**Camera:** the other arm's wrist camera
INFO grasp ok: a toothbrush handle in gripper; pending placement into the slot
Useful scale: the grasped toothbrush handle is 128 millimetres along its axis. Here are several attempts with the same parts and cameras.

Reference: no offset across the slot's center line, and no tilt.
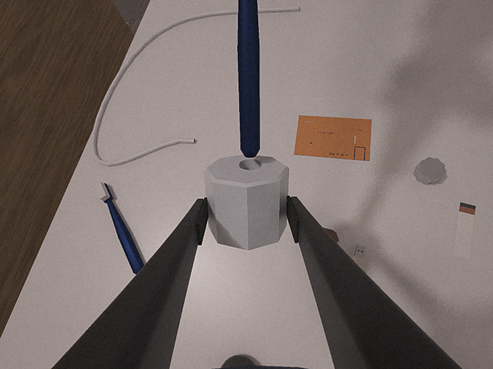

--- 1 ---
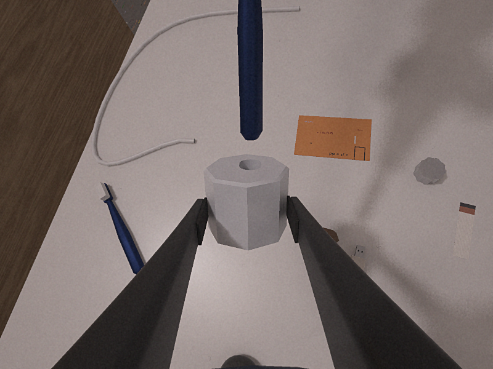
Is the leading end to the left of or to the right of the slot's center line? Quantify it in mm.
right, 1.0 mm
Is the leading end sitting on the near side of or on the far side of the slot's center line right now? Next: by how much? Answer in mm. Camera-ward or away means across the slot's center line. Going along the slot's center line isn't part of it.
far side, 5.3 mm
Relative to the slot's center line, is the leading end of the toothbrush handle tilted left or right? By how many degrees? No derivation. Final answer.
0.0°
